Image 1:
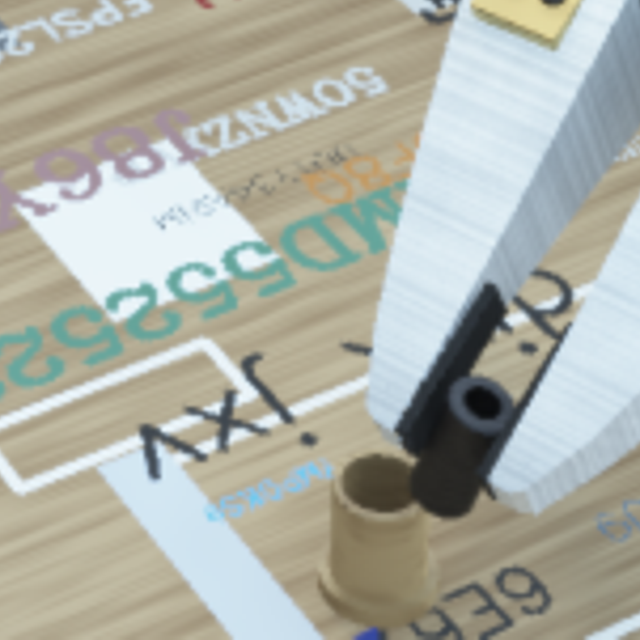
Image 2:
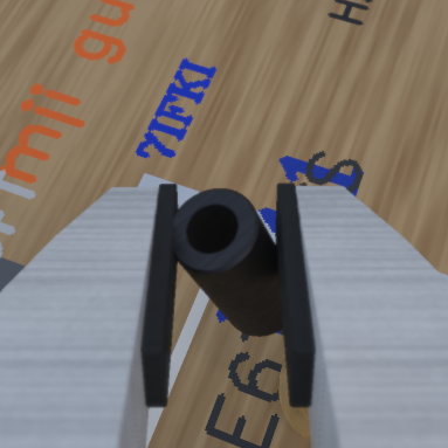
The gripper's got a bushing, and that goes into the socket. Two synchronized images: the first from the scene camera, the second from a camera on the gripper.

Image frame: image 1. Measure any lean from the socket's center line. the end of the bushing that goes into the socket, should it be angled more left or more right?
right
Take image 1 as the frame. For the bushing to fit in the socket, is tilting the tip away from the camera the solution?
No
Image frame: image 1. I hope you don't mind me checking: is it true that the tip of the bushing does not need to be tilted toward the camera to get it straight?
No
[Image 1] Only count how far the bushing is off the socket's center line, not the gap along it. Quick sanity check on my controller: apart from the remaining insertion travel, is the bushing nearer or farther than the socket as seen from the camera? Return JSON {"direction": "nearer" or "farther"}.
{"direction": "nearer"}
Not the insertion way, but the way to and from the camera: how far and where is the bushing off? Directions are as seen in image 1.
11.5 mm too close to the camera
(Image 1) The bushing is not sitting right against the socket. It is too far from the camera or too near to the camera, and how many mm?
Too near to the camera, by 11.5 mm.
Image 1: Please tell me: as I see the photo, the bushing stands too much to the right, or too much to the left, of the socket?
Too much to the right
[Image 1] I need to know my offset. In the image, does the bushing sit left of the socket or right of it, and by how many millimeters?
Right of it, 10.4 mm
